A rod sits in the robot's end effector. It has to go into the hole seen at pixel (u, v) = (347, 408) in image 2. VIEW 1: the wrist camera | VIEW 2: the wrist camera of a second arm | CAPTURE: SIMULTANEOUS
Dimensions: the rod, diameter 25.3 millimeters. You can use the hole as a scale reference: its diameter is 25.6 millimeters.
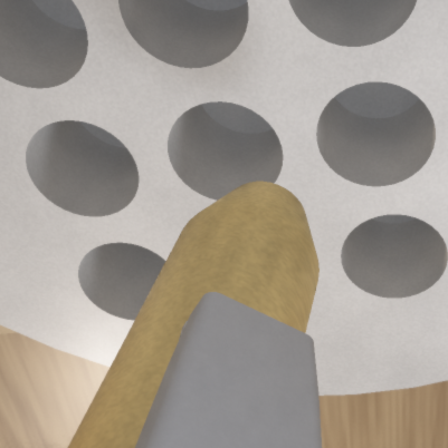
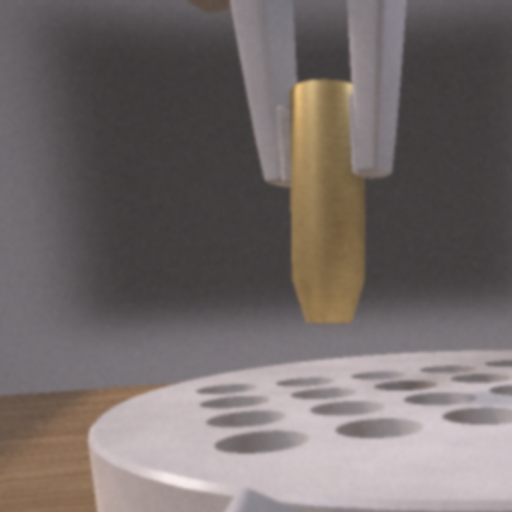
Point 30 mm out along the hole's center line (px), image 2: (343, 317)
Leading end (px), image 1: (264, 218)
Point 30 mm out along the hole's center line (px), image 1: (373, 216)
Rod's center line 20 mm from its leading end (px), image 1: (241, 280)
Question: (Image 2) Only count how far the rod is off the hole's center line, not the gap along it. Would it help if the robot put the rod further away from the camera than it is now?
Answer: No
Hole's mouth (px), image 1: (375, 136)
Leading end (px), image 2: (329, 322)
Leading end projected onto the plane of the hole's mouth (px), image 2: (333, 398)
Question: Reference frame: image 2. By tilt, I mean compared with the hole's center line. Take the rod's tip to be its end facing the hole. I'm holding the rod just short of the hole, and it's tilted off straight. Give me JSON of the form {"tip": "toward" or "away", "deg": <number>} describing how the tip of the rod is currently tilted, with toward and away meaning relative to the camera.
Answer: {"tip": "toward", "deg": 4}
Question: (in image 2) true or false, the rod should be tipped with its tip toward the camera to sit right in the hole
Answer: false
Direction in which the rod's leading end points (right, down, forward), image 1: [0.12, -0.56, 0.82]
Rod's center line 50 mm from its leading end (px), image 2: (327, 177)
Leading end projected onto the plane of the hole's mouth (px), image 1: (280, 145)
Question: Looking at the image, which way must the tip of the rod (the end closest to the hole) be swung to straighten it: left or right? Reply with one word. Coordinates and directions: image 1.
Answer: left
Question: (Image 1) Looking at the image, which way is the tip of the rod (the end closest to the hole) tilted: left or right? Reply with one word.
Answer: right
